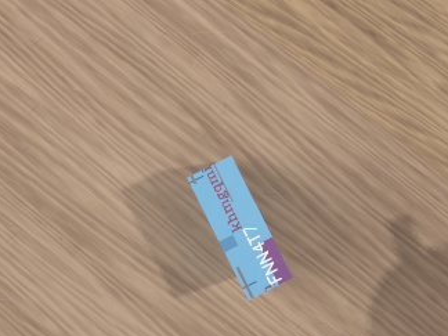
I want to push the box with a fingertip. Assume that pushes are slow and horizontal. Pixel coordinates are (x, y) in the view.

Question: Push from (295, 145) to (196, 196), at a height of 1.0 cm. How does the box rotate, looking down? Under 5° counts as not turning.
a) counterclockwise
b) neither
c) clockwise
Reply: a
